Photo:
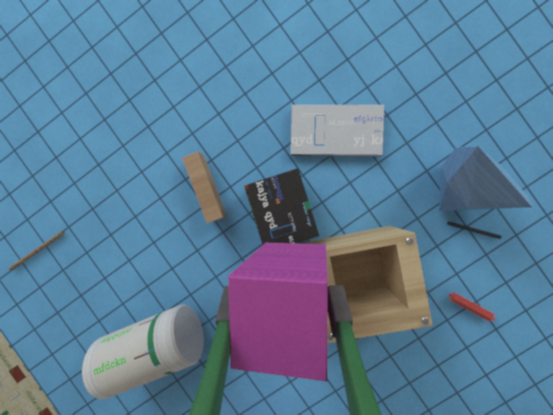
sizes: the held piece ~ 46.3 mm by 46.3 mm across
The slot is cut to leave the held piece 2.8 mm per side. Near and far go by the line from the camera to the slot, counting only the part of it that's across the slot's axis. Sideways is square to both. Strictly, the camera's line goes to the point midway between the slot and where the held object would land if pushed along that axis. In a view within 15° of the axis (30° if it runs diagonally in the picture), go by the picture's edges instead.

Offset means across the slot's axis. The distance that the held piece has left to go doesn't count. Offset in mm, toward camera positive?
34.7 mm

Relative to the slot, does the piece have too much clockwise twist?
Yes.

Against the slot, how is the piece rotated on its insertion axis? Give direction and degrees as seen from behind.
Clockwise 11°

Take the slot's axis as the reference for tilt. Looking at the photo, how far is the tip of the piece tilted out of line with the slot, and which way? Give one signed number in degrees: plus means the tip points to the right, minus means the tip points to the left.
8°

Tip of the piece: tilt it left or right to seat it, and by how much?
Left by 8°

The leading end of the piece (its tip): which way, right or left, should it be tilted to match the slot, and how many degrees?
Left, 8°

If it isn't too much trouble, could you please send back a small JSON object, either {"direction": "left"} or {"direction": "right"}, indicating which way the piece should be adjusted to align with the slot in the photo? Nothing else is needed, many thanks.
{"direction": "right"}
